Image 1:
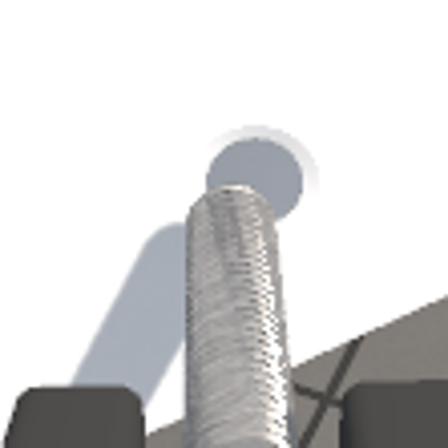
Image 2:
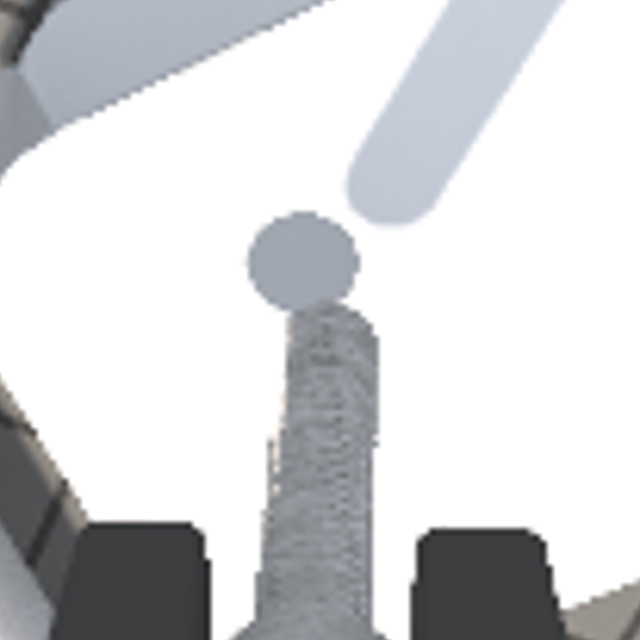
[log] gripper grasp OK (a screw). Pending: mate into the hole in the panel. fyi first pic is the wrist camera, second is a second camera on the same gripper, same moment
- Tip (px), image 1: (231, 224)
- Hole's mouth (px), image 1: (254, 187)
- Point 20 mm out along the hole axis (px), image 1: (258, 289)
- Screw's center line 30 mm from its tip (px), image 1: (238, 406)
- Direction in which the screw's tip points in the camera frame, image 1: [-0.03, -0.53, 0.84]
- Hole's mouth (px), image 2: (303, 268)
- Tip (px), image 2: (328, 346)
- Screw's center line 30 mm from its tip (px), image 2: (316, 563)
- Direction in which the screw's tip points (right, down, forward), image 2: [0.06, -0.61, 0.79]
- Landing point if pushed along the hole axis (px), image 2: (330, 283)
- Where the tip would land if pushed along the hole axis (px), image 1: (231, 175)
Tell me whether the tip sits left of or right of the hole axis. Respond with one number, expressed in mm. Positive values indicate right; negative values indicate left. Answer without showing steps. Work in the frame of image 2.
2.2
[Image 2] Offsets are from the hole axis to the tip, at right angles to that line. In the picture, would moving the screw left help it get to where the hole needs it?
Yes
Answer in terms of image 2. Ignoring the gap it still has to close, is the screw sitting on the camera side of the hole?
No
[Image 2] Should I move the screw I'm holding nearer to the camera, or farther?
I should move it nearer.
